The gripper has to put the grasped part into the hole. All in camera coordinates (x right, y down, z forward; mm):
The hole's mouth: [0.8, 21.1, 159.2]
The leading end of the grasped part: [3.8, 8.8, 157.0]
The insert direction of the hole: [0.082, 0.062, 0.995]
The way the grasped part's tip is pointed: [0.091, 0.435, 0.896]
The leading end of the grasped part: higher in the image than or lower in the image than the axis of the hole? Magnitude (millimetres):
higher, 12 mm

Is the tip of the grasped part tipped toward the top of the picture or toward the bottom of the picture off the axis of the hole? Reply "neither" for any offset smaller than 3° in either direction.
down

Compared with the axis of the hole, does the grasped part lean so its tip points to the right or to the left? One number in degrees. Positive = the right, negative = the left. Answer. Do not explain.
+1

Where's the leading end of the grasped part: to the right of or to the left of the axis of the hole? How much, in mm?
right, 3 mm
